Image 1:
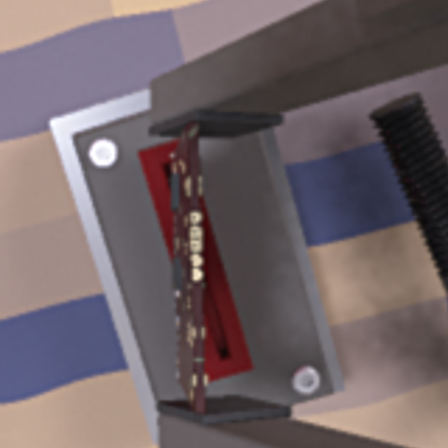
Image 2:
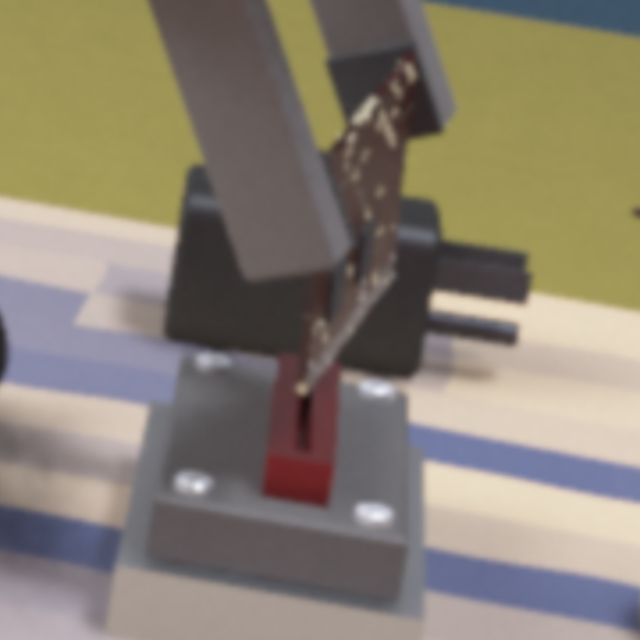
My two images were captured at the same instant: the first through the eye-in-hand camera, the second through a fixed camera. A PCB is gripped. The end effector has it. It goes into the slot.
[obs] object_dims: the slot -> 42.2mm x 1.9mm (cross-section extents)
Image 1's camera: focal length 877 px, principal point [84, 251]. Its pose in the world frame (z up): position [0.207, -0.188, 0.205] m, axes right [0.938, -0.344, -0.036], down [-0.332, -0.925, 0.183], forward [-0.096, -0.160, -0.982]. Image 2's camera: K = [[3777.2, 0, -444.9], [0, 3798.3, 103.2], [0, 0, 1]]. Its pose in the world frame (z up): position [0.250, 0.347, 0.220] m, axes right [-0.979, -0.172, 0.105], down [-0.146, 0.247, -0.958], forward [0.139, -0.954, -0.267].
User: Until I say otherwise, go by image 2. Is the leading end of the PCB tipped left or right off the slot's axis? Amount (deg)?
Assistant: right, 3°

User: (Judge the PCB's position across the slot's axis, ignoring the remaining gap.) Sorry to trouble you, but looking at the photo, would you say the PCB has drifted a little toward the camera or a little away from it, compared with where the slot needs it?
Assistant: toward

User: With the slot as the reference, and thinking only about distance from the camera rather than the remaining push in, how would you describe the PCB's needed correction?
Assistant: Further from the camera

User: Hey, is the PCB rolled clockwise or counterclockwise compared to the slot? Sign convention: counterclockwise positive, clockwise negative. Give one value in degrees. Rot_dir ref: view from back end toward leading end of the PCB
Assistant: -16

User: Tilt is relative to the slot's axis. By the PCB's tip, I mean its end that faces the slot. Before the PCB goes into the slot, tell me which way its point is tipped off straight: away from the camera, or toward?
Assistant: Away

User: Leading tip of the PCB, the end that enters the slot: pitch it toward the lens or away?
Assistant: Toward the lens
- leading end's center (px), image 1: [178, 267]
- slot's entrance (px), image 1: [197, 263]
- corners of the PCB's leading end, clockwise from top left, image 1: [171, 158], [180, 157], [185, 377], [177, 378]
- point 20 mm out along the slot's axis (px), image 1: [207, 284]
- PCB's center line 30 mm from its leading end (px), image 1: [191, 267]
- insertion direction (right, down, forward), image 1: [0.04, -0.18, 0.98]
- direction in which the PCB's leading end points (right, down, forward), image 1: [0.04, 0.02, 1.00]
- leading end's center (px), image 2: [345, 334]
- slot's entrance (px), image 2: [306, 406]
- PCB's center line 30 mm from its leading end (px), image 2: [364, 161]
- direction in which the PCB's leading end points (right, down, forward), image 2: [-0.01, 0.90, 0.44]
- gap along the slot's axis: 13.6 mm
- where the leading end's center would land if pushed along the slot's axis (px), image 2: [331, 417]
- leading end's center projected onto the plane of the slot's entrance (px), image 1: [174, 254]

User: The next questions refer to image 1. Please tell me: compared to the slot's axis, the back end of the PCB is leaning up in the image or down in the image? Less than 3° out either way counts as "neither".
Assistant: up

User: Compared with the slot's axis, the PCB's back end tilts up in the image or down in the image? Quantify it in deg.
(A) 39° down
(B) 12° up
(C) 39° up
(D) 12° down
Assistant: B

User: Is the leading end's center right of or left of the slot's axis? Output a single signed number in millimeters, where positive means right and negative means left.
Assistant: -4.7
